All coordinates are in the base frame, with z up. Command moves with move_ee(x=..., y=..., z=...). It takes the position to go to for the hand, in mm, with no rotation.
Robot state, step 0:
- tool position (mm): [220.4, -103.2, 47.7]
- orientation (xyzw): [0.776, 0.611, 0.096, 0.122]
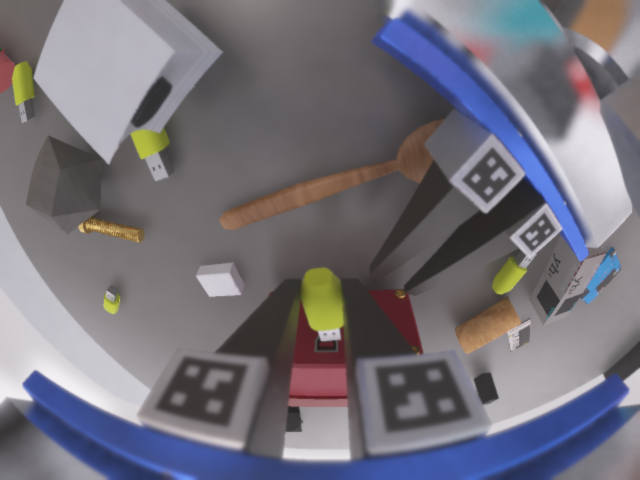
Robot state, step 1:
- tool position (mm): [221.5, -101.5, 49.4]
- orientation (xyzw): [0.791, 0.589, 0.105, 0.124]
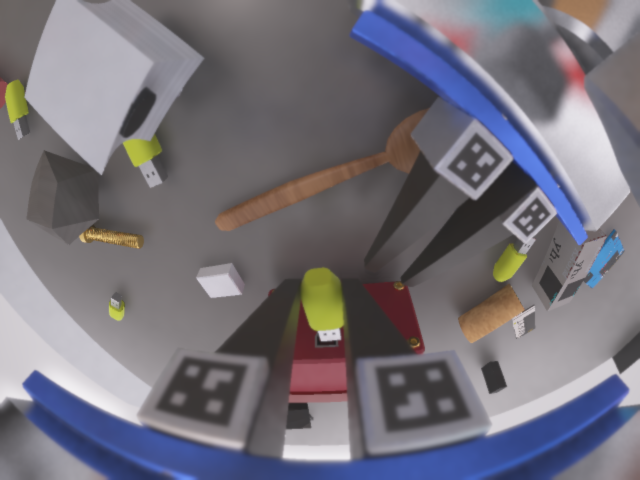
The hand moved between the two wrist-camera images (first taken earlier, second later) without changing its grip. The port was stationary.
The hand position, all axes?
[221.5, -101.5, 49.4]
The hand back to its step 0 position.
move_ee(x=220.4, y=-103.2, z=47.7)
